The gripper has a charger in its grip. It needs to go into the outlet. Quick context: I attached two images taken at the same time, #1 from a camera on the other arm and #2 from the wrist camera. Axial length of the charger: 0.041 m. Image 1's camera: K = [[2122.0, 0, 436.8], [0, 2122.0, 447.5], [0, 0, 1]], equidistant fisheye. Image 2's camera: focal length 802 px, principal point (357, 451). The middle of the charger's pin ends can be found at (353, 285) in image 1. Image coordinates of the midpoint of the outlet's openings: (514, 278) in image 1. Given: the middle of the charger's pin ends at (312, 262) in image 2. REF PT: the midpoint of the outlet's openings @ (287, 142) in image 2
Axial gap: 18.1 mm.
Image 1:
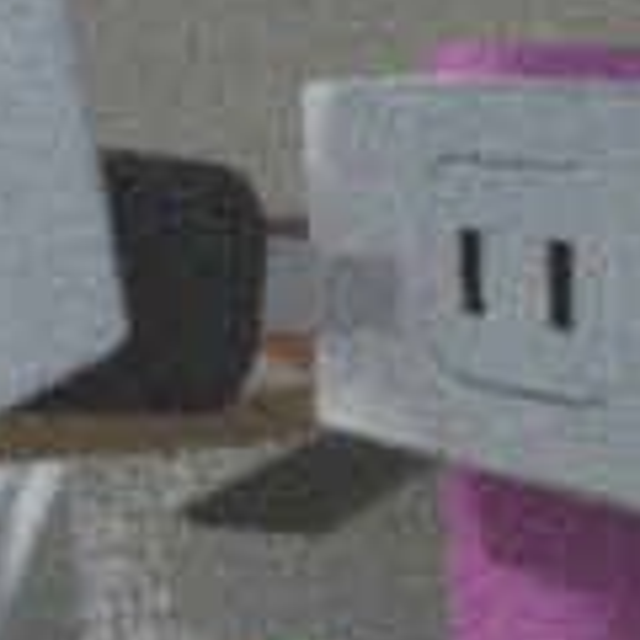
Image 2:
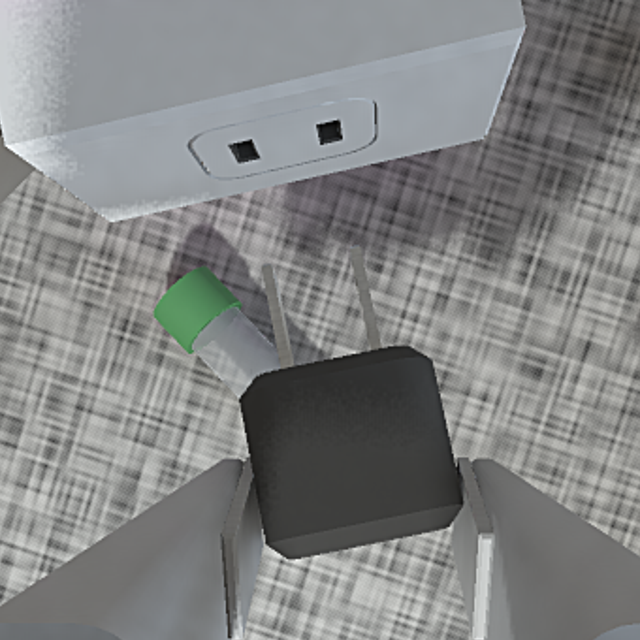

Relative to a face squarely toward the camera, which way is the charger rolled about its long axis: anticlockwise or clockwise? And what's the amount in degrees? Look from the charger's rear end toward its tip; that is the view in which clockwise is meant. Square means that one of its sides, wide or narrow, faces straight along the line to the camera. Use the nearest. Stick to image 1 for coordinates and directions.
clockwise, 6.1 degrees
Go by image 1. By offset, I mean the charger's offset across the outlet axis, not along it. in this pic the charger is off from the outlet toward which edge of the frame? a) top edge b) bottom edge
a
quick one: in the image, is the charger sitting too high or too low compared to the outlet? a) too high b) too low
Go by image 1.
a
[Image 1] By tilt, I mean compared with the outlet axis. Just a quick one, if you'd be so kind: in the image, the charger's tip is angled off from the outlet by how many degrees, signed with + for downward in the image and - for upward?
+9.1°
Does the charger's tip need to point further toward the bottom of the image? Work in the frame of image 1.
No
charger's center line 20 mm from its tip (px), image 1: (153, 277)
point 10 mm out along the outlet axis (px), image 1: (428, 292)
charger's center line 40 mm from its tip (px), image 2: (367, 535)
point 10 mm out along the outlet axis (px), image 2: (301, 210)
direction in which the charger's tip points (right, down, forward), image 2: [-0.20, -0.97, 0.13]
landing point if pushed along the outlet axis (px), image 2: (286, 138)
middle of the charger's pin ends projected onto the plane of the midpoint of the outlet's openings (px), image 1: (514, 261)
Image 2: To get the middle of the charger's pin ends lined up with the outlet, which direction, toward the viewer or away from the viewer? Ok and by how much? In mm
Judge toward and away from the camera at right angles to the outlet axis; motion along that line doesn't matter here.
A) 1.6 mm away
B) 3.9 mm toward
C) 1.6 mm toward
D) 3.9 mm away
A
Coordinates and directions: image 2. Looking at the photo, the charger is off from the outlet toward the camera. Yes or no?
Yes
